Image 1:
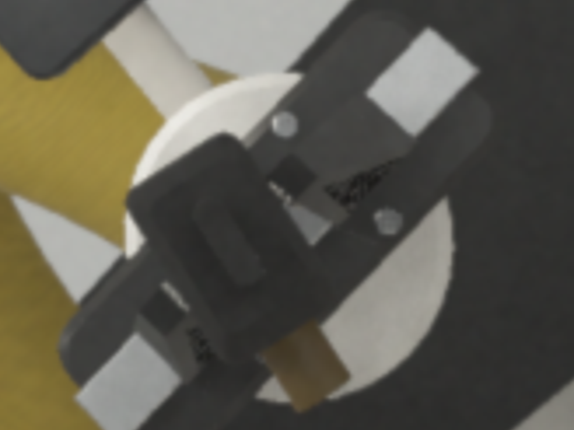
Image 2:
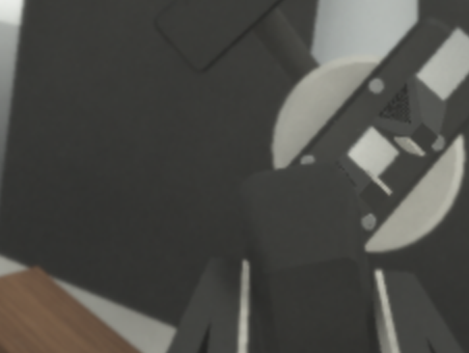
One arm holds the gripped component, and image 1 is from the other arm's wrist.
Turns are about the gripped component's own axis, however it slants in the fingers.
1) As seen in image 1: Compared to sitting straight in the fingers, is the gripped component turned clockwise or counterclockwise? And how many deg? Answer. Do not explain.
Clockwise, 13°
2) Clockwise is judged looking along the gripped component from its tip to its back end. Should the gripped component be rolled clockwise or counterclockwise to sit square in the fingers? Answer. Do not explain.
Counterclockwise
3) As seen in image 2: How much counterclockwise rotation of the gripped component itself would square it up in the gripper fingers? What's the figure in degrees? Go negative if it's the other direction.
-13
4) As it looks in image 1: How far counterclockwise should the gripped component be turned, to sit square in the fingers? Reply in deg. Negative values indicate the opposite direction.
13
